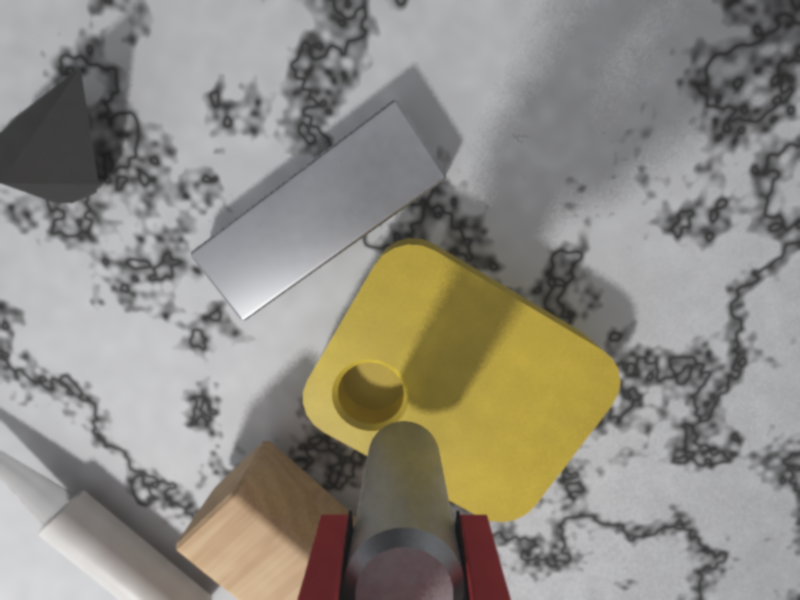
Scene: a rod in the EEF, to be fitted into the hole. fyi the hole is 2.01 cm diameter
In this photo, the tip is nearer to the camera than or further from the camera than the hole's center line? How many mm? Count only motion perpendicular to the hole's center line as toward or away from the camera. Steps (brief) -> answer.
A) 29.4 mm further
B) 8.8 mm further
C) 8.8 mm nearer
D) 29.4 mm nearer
Tip at [403, 453], hole at [370, 395]
Gap along the axis ≈ 13.5 mm
Pushed straight in, it lands at [405, 428]
Its miss has a component of 26.7 px further from the camera
Scale that way ≈ 3.05 px/mm
Offset = 26.7 / 3.05 = 8.8 mm
So: B

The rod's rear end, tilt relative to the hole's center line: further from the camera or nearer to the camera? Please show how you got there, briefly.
If it were straight, the rod would be seen about 32° from end-on
It's seen about 22° from end-on
Its rear end leans 32 - 22 = 10° nearer to the camera, so its tip points further from the camera
So: Nearer

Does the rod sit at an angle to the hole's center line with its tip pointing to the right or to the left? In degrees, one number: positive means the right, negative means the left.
-1
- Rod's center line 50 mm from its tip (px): [404, 574]
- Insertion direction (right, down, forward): [0.04, -0.22, 0.97]
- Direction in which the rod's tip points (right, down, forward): [0.00, -0.06, 1.00]
